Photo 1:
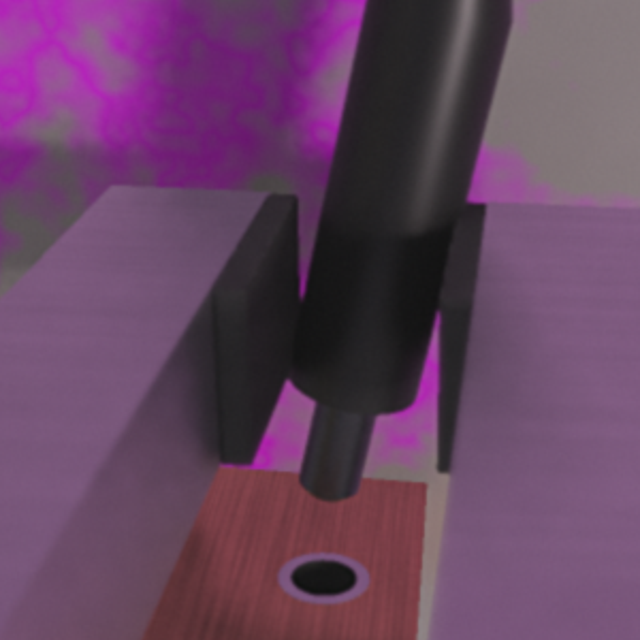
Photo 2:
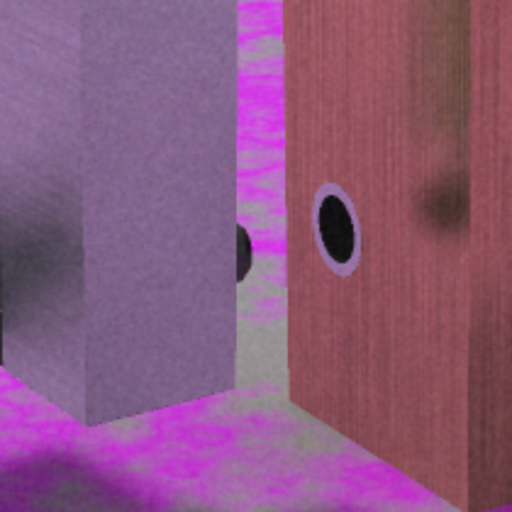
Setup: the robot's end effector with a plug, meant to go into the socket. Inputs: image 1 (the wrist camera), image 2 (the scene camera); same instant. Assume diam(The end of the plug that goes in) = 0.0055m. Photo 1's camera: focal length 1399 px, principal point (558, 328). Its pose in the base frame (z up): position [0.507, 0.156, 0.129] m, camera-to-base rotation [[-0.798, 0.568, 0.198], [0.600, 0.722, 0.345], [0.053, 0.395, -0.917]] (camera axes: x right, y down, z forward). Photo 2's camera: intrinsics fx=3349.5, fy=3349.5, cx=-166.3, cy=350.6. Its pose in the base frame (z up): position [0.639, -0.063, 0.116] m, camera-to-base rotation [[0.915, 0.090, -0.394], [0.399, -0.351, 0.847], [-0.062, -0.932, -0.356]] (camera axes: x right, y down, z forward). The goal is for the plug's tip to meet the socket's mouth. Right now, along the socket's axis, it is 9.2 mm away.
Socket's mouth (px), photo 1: (324, 578)
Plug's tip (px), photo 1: (327, 490)
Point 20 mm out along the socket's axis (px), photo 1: (337, 382)
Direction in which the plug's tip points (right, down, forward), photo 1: [-0.26, 0.89, 0.37]
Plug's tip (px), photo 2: (244, 249)
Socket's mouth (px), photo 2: (336, 229)
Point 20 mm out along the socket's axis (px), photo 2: (131, 271)
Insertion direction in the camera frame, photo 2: [0.92, -0.19, 0.34]
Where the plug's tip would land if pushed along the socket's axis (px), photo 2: (338, 230)
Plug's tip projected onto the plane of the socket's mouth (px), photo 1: (321, 578)

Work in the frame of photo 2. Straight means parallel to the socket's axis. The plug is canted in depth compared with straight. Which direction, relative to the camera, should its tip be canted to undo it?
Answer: Away from the camera

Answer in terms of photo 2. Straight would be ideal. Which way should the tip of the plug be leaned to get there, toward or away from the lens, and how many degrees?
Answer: Away from the lens, 7°

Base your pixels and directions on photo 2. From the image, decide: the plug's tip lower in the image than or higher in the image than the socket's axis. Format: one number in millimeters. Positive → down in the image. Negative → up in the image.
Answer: 0.1

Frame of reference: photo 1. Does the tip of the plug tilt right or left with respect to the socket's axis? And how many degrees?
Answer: 8 degrees left
